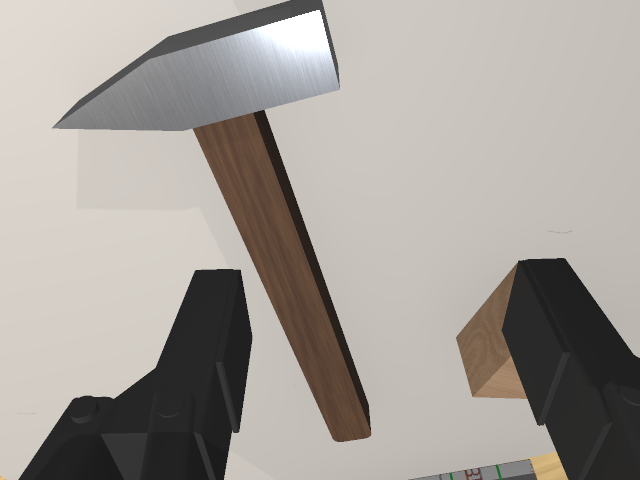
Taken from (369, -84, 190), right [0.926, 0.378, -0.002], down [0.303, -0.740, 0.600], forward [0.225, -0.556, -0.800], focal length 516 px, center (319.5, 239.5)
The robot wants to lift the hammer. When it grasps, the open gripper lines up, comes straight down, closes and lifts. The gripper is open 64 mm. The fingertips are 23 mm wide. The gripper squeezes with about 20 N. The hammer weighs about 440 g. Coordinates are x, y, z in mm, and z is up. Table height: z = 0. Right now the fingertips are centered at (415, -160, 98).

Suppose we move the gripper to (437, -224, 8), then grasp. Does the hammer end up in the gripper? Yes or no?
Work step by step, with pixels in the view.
Open fingertips: (272, 274) and (410, 270)
Their height above the table: 8 mm
Way in: a finger hits the hammer at (271, 302).
Answer: No
